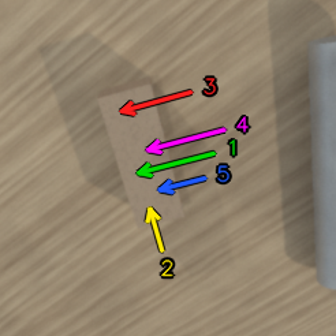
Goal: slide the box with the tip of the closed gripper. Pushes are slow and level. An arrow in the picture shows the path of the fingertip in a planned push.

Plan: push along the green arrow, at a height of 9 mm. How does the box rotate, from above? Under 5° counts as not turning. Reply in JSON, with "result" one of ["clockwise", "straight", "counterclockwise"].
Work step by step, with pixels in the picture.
The push goes from [213, 153] to [139, 172].
In the picture, it goes mostly left.
The center of mass is at [143, 154].
The push's line passes below the center of mass.
Pushing left, below the center of mass, turns it clockwise.
Answer: {"result": "clockwise"}
